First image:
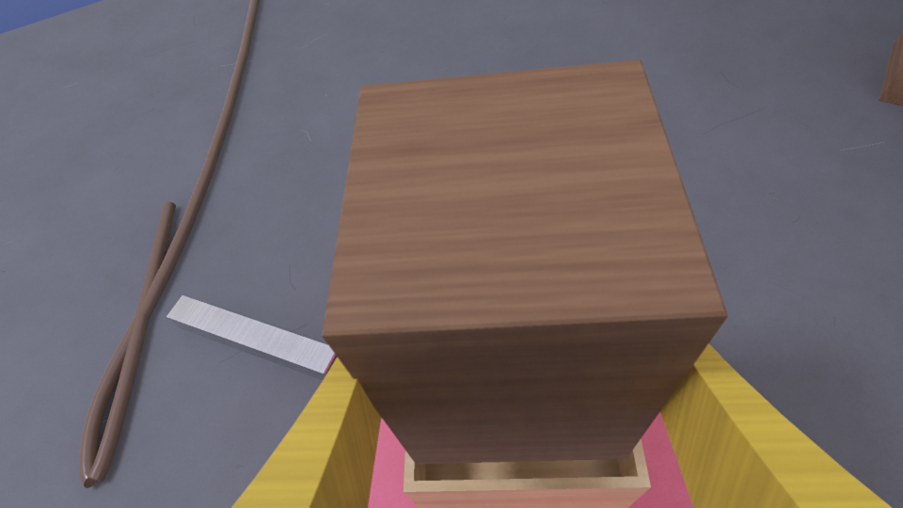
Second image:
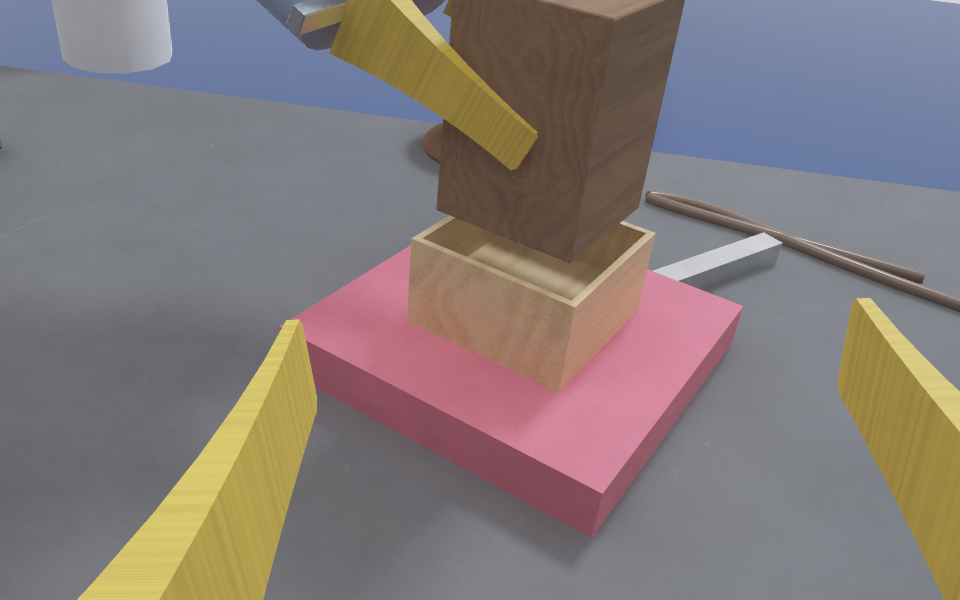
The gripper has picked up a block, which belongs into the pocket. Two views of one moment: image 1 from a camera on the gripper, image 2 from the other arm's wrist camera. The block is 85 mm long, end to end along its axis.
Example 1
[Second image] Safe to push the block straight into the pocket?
Yes. It's lined up and straight, so push it straight in.
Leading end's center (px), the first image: [512, 363]
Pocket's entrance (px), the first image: [515, 372]
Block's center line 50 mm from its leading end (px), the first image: [509, 279]
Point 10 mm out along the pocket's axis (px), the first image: [516, 360]
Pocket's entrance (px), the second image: [537, 235]
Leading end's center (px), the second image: [540, 209]
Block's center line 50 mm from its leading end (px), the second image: [559, 84]
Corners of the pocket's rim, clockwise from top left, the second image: [422, 238], [510, 183], [646, 233], [571, 300]
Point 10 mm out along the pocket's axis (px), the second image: [540, 213]
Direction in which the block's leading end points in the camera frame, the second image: [-0.10, 0.83, 0.54]
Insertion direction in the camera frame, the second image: [-0.09, 0.83, 0.55]
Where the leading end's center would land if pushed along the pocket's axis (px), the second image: [536, 233]
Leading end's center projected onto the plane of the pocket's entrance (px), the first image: [512, 375]
